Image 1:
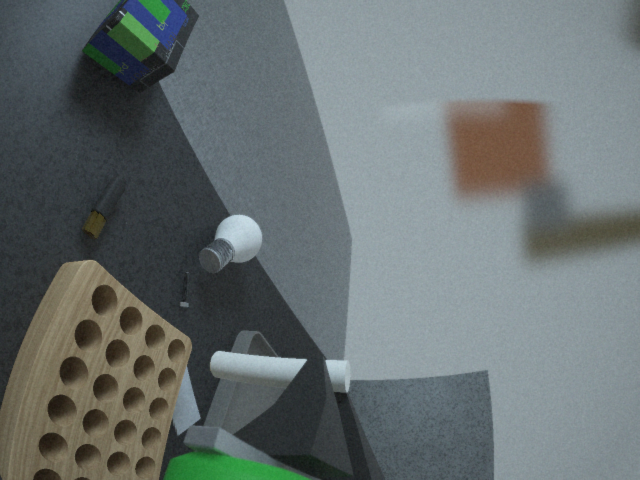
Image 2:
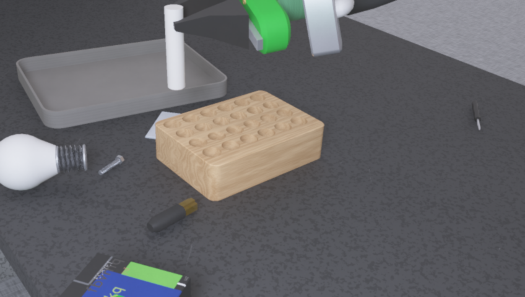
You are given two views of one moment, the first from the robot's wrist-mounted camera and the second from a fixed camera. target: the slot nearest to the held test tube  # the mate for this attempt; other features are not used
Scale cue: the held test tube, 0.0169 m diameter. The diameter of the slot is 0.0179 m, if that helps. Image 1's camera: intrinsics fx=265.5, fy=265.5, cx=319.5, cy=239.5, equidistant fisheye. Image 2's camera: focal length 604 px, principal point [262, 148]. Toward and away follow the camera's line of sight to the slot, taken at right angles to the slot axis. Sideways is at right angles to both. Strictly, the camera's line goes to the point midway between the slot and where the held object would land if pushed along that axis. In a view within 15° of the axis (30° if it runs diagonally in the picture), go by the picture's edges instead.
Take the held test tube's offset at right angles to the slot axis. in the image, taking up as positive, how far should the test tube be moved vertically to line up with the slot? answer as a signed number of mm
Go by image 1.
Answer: +3.2 mm

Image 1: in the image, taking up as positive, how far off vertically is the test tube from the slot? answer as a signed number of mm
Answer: -3.2 mm

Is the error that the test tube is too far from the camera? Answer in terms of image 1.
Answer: No

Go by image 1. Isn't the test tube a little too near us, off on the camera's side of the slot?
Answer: Yes
